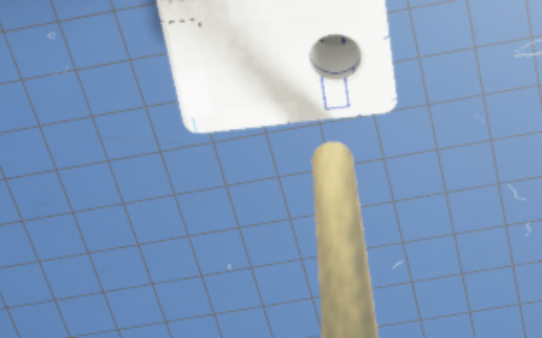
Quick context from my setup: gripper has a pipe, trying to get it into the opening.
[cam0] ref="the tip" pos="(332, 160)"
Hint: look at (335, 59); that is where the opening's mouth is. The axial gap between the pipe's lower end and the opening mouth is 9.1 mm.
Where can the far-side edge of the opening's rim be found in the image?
(335, 82)

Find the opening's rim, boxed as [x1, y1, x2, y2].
[308, 36, 362, 82]

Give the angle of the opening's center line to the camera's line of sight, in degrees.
32 degrees

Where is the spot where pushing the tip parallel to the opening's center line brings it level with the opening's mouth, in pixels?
(332, 133)

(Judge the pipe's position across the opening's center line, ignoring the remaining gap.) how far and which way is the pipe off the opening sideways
0.9 mm left

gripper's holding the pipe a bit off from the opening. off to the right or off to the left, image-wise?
to the left

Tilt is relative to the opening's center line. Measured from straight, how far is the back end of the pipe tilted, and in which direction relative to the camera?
8°, toward the camera

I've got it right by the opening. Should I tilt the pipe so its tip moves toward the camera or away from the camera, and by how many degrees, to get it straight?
Tip toward the camera, 8°

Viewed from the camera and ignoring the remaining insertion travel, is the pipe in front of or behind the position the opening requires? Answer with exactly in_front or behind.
behind

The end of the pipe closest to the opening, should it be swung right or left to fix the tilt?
It should be swung right.

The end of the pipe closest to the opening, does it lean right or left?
It leans left.
